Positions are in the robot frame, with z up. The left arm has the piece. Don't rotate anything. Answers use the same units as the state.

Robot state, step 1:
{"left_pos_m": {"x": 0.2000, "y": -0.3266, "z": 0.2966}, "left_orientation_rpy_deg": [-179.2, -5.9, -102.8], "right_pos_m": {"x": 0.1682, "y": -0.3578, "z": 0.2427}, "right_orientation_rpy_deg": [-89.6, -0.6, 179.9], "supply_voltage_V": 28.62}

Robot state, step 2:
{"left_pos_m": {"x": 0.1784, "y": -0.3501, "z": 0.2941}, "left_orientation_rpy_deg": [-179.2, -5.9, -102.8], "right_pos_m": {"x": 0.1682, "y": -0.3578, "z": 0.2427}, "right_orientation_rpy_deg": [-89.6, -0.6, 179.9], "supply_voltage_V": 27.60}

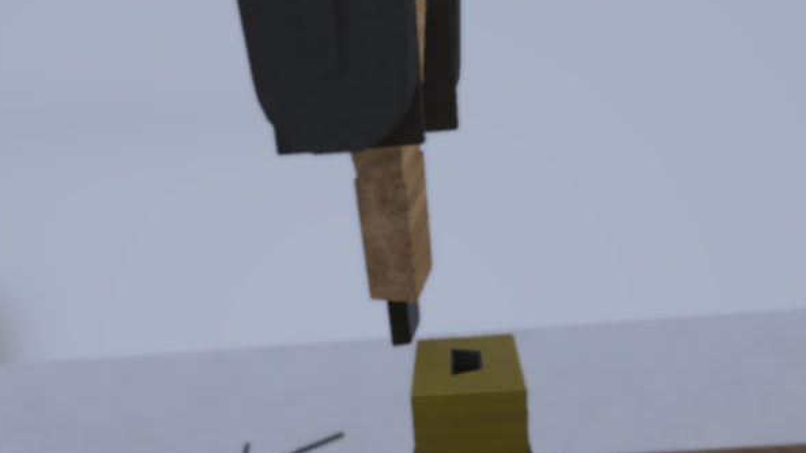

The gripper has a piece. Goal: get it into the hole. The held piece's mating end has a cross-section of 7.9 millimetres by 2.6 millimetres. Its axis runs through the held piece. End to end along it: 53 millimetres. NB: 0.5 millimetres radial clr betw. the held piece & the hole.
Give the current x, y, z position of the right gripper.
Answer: {"x": 0.1682, "y": -0.3578, "z": 0.2427}

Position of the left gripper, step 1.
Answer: {"x": 0.2000, "y": -0.3266, "z": 0.2966}

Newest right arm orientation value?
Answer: [-89.6, -0.6, 179.9]

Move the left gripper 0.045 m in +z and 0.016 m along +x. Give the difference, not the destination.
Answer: {"x": 0.0160, "y": 0.0000, "z": 0.0450}
